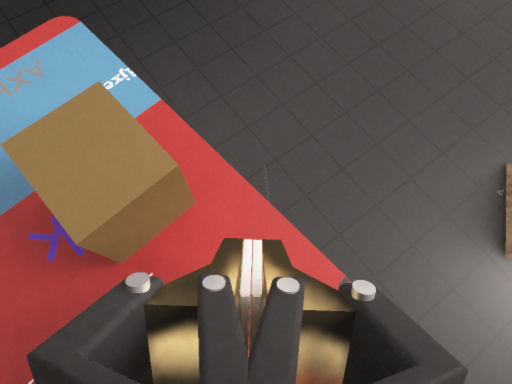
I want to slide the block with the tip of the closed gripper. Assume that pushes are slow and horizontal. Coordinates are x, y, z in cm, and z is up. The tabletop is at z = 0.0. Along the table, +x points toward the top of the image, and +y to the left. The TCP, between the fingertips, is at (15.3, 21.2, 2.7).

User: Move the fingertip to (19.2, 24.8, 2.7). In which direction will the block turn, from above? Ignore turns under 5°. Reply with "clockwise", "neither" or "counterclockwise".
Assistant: counterclockwise
